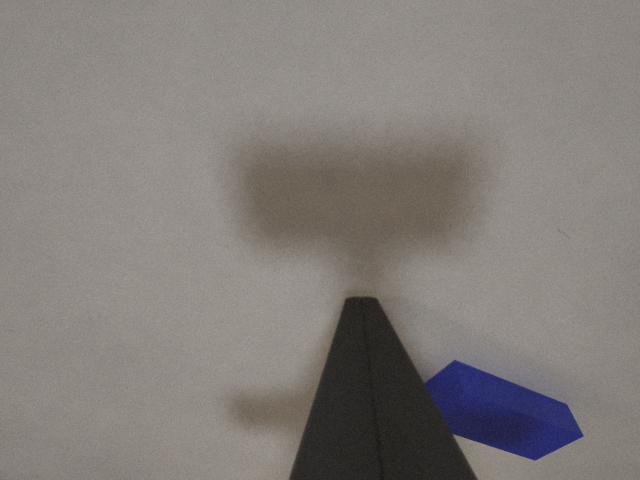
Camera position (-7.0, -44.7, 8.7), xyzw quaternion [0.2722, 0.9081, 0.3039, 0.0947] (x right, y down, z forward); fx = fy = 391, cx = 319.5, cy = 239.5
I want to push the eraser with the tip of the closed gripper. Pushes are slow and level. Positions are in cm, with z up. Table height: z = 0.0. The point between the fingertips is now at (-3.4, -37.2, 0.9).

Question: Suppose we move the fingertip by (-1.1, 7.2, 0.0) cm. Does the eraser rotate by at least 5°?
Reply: No.

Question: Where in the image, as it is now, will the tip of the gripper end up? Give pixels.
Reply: (483, 405)

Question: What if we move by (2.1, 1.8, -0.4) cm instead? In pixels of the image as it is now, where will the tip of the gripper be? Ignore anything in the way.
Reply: (332, 349)

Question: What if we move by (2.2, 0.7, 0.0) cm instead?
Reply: (311, 342)
